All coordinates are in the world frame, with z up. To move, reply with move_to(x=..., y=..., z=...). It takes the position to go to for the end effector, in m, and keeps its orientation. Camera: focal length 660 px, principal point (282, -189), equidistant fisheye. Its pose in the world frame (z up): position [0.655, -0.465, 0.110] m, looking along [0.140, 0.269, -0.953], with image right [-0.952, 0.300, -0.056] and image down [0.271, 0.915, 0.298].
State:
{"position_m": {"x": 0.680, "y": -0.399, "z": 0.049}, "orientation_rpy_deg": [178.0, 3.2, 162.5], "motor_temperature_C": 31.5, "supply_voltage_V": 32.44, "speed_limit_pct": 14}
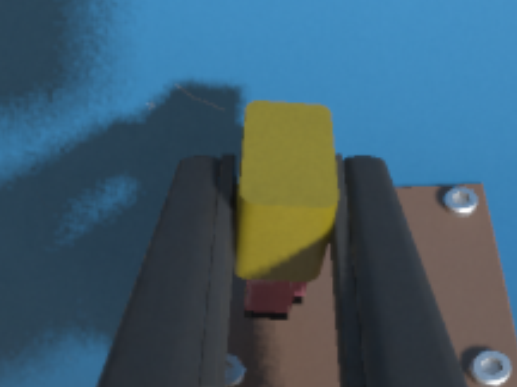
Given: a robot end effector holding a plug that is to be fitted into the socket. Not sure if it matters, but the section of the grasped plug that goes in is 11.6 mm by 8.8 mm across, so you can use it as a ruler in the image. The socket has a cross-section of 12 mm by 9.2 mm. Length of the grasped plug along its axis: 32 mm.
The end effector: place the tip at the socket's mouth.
move_to(x=0.683, y=-0.392, z=0.046)
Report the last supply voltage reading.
32.44 V
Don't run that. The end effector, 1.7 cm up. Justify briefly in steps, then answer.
Now at {"x": 0.680, "y": -0.399, "z": 0.049}
Move by {"x": 0.000, "y": 0.000, "z": 0.017}
x: 0.680 + 0.000 = 0.680
y: -0.399 + 0.000 = -0.399
z: 0.049 + 0.017 = 0.066
Answer: move_to(x=0.680, y=-0.399, z=0.066)
